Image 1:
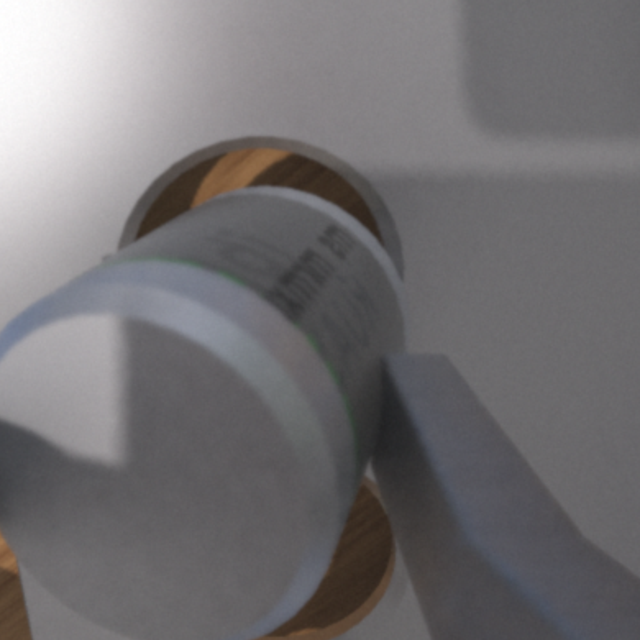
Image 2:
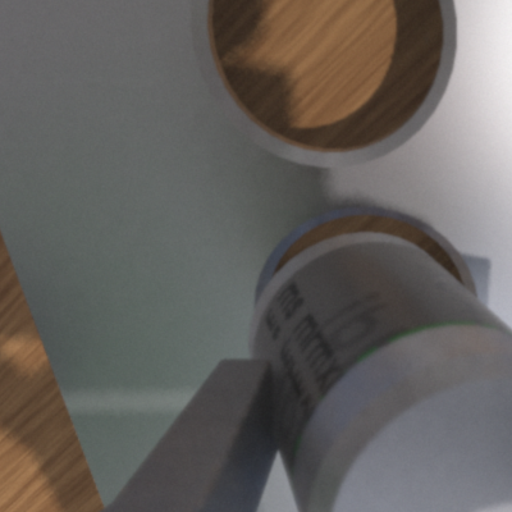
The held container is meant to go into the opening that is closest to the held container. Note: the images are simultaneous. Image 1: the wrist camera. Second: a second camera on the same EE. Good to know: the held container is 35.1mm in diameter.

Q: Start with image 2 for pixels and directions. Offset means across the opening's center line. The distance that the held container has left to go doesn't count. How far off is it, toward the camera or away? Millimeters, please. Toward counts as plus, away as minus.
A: +2 mm
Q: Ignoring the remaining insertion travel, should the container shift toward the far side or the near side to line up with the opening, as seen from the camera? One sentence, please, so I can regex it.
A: It should shift toward the far side.
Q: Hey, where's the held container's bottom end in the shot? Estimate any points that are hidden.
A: (353, 328)
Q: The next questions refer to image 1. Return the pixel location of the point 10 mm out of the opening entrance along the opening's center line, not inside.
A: (262, 305)
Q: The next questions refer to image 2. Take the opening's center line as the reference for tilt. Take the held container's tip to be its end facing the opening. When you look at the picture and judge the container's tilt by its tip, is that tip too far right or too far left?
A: The tip is too far left.
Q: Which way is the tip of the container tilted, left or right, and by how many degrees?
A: Left, 20 degrees
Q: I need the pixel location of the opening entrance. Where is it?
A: (367, 314)
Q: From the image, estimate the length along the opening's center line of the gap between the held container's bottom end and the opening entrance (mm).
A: 9
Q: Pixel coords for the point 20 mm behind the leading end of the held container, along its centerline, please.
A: (393, 389)
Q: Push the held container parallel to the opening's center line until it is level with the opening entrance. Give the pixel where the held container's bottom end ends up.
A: (356, 305)
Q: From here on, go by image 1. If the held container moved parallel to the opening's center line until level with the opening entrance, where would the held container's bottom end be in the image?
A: (270, 292)
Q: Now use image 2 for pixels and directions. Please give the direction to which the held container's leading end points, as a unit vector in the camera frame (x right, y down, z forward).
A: [-0.37, -0.39, 0.84]
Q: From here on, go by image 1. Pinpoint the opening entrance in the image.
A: (258, 280)
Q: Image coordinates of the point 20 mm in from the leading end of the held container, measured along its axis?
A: (224, 375)
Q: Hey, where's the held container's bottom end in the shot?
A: (275, 315)
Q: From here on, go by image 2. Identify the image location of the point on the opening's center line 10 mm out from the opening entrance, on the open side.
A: (364, 340)
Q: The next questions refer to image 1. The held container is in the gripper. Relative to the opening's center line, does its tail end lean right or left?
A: left
